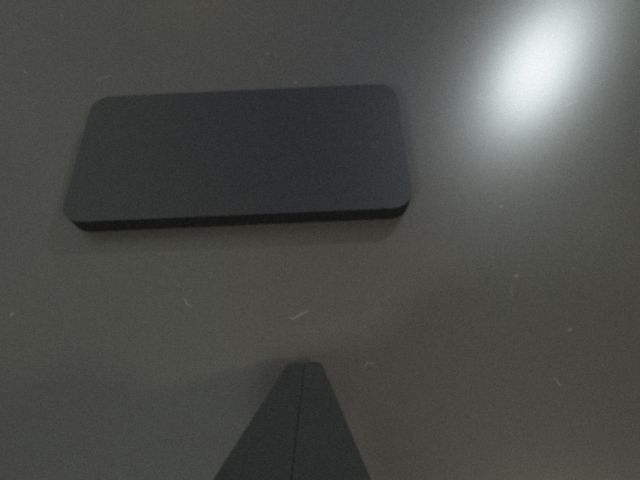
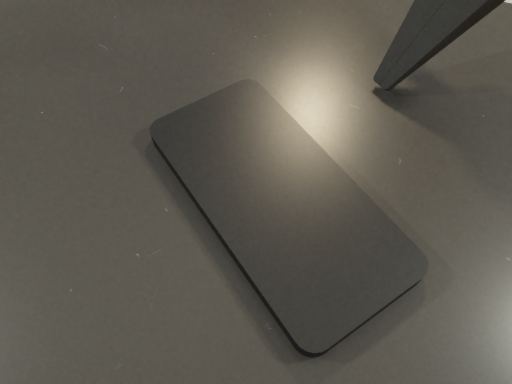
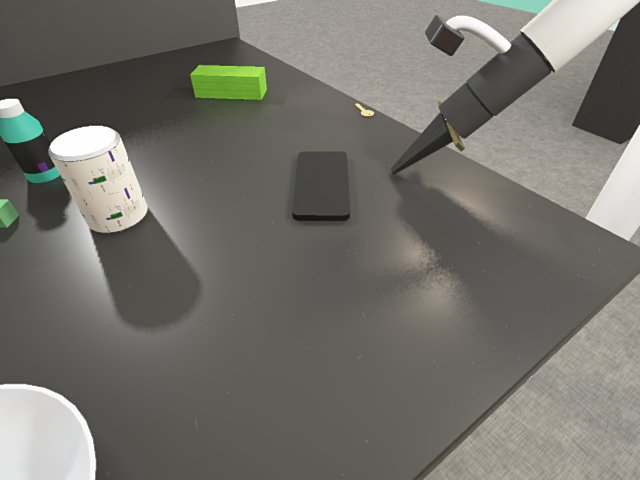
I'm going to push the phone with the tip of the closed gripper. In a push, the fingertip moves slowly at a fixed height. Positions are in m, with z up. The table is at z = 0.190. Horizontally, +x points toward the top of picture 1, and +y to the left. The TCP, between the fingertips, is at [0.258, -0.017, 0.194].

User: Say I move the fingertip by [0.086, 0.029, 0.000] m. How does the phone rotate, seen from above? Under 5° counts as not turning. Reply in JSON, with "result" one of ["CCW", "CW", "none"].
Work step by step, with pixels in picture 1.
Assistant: The push goes from [304, 366] to [245, 179].
In picture 1, it goes mostly up.
The center of mass is at [241, 153].
The push's line passes through the center of mass.
Pushing up, through the center of mass, slides it with almost no turn.
Answer: {"result": "none"}
